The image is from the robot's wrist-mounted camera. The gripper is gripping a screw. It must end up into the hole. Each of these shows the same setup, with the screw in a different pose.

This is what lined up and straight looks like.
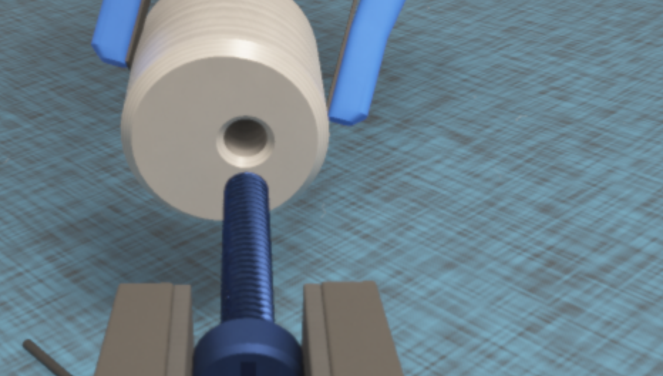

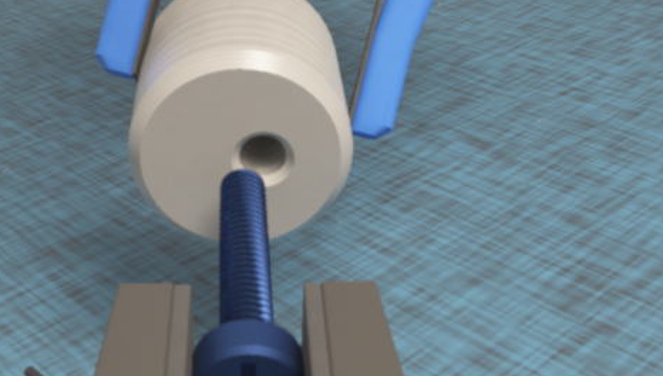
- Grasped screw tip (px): (242, 186)
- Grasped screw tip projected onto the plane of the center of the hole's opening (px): (242, 175)
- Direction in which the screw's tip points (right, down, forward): [-0.02, -0.64, 0.77]

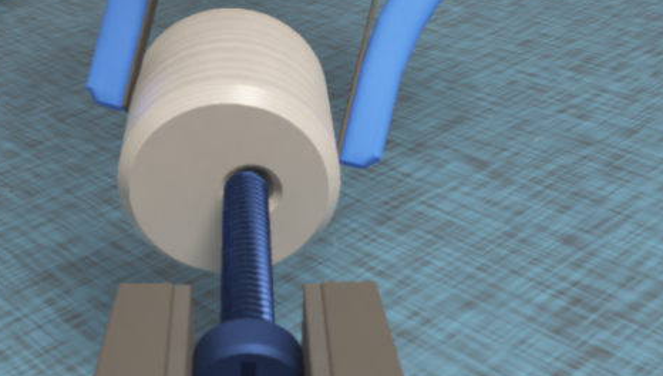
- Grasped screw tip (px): (245, 189)
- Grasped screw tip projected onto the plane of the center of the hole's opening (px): (245, 186)
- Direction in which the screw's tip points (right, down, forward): [-0.01, -0.63, 0.78]

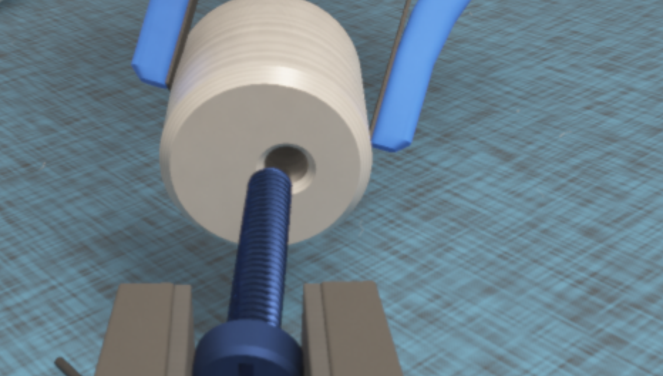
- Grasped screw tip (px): (269, 186)
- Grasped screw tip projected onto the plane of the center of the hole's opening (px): (270, 154)
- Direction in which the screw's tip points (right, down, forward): [0.09, -0.64, 0.76]

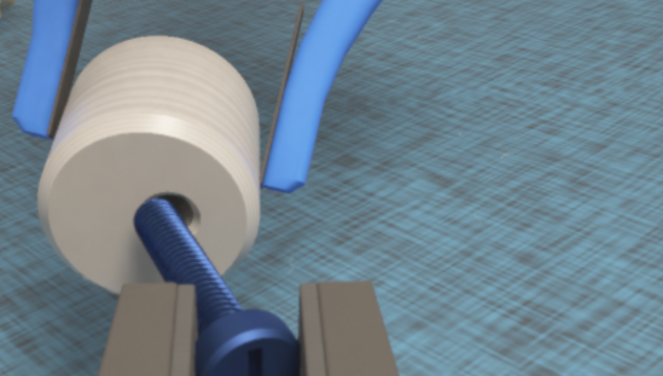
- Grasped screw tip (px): (154, 218)
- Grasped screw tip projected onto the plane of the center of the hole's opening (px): (155, 213)
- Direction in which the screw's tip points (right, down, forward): [-0.35, -0.50, 0.79]

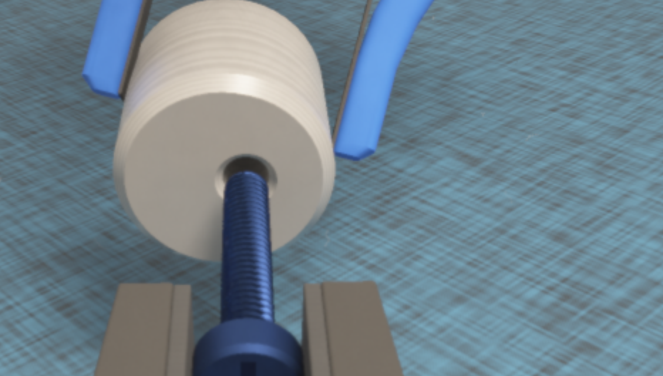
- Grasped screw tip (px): (246, 190)
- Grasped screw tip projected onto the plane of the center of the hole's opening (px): (245, 181)
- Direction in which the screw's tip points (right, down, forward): [0.00, -0.63, 0.78]

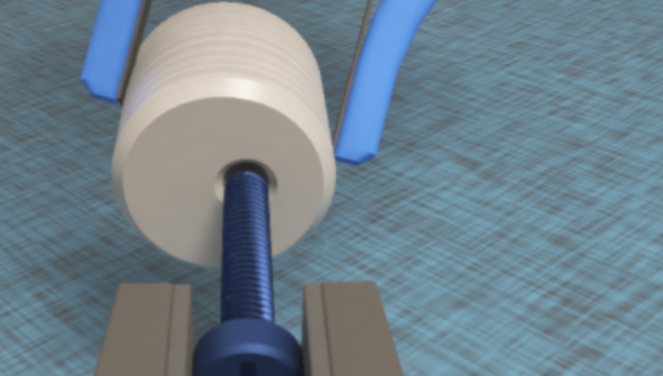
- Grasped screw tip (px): (246, 190)
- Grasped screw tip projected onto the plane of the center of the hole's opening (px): (245, 186)
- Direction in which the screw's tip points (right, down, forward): [0.00, -0.63, 0.78]

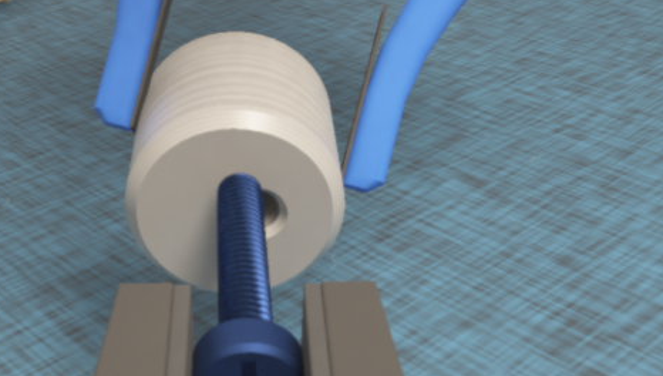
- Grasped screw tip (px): (239, 191)
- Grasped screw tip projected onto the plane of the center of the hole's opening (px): (239, 189)
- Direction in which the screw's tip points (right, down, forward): [-0.03, -0.62, 0.78]
